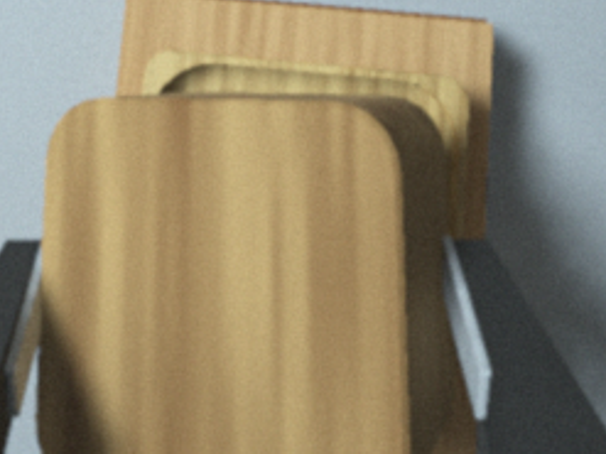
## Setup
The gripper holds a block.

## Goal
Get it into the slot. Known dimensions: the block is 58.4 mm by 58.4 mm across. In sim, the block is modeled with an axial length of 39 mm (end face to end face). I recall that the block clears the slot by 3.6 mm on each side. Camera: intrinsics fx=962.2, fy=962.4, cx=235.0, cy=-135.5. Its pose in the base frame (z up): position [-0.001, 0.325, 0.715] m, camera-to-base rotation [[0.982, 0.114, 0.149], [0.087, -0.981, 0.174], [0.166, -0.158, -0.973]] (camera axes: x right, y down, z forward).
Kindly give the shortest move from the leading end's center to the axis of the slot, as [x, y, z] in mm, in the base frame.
[2.1, 0.0, 0.4]
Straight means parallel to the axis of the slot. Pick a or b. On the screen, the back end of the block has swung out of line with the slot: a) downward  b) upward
b
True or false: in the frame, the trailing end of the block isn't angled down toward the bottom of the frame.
True
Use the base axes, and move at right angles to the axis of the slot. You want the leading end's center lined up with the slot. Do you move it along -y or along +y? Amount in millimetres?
0 mm
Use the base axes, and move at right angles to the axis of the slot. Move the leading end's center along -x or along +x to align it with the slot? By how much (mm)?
2 mm +x
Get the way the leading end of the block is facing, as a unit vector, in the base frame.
[0.52, 0.00, -0.86]
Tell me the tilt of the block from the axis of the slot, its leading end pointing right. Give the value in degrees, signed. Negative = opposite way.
+21
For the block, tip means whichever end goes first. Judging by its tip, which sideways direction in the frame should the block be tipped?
Left
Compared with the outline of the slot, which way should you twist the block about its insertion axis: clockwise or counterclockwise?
Twist it clockwise.
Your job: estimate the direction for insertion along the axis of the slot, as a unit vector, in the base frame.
[0.18, 0.00, -0.98]
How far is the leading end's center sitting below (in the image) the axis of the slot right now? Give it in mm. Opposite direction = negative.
0
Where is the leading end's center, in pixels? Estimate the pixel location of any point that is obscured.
(290, 256)
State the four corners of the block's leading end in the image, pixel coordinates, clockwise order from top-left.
(154, 95), (439, 99), (453, 448), (148, 404)
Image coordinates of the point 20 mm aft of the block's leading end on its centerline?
(252, 277)
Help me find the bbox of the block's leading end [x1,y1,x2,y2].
[148, 95, 453, 448]
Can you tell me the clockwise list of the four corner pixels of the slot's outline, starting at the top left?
(153, 57), (462, 85), (447, 421), (120, 389)
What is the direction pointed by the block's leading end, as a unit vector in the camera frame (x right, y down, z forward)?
[0.37, 0.19, 0.91]
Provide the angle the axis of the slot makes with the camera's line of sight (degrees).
11
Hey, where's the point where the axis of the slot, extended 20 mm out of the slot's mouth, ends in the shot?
(301, 255)
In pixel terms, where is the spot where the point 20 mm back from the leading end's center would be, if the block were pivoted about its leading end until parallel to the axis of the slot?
(295, 283)
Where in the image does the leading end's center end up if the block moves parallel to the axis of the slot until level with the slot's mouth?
(285, 232)
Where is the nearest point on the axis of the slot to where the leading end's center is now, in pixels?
(301, 257)
